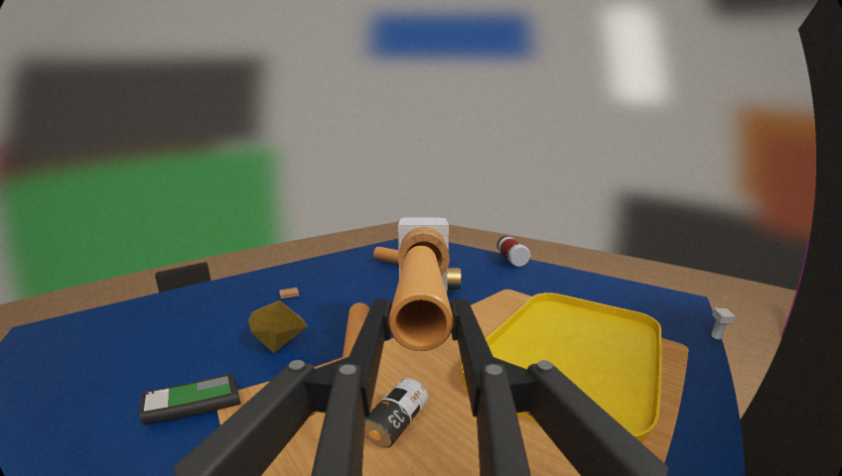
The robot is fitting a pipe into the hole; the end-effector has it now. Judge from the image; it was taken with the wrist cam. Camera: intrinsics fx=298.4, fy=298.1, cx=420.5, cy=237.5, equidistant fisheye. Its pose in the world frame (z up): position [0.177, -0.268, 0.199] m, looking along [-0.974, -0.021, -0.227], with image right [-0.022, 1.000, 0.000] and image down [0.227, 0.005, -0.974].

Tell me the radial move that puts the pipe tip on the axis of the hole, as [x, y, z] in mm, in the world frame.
[-0.1, 2.5, -1.4]
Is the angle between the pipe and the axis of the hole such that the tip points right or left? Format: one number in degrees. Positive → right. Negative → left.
0
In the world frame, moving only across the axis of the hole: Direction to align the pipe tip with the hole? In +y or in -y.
+y
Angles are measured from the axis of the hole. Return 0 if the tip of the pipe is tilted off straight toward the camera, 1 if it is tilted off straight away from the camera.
1
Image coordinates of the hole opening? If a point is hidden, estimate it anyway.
(423, 259)
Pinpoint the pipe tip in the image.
(420, 261)
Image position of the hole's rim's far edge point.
(424, 276)
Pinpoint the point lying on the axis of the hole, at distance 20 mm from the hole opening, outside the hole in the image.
(424, 266)
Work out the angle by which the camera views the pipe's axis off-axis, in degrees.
11°
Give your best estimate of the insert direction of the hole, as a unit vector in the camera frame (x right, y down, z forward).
[0.00, -0.23, 0.97]
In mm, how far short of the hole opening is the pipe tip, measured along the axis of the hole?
Can't tell exactly from this far: roughly 0 to 26 mm. A closer look would settle it.
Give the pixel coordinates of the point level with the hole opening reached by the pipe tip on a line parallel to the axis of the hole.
(420, 257)
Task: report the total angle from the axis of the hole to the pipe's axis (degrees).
7°
